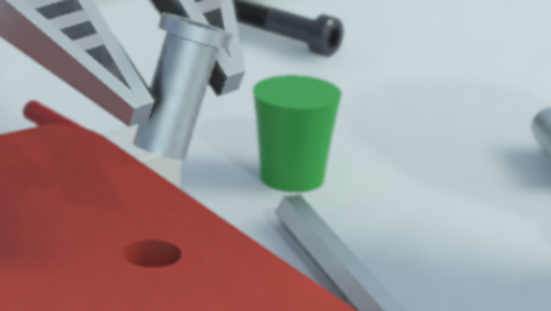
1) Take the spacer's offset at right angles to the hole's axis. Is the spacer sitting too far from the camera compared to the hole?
No
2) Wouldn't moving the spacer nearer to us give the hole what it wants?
No
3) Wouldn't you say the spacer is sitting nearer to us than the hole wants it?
Yes
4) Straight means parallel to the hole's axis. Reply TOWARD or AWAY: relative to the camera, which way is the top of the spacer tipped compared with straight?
AWAY
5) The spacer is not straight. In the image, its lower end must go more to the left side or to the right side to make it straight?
right
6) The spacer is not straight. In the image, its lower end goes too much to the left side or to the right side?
left
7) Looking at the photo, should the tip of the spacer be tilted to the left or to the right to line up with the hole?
To the right.
